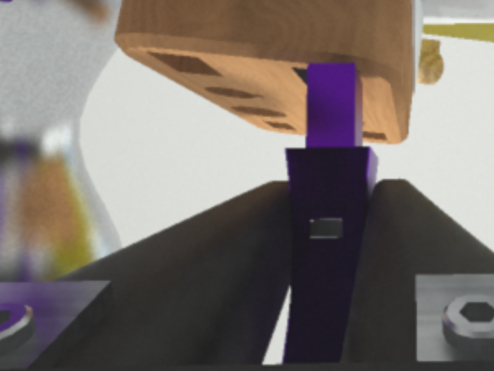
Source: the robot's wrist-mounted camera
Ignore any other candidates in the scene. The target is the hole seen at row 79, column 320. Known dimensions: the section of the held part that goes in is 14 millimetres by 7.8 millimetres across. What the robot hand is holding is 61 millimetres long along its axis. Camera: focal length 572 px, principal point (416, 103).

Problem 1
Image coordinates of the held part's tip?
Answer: (336, 72)
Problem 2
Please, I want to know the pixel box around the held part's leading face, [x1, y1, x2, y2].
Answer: [308, 62, 361, 81]
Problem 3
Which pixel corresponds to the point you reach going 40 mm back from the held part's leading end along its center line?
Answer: (334, 314)
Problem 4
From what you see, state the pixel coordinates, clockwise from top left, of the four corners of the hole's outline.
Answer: (290, 67), (337, 72), (347, 89), (305, 85)
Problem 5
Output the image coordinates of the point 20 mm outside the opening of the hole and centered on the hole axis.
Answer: (306, 182)
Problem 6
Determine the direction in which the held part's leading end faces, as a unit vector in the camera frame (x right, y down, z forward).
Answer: [-0.02, -0.98, 0.19]
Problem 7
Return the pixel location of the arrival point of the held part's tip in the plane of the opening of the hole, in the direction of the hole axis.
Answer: (337, 67)
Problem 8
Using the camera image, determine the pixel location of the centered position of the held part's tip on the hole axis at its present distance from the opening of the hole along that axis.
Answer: (320, 84)
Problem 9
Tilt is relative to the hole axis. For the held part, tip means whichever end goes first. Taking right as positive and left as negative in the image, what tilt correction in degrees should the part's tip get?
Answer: 7°
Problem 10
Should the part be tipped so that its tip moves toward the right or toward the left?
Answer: Its tip should move toward the right.
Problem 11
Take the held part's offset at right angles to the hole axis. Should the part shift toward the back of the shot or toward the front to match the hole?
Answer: Toward the back
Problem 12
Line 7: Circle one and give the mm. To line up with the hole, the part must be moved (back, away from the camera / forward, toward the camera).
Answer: Back, away from the camera, 11.8 mm
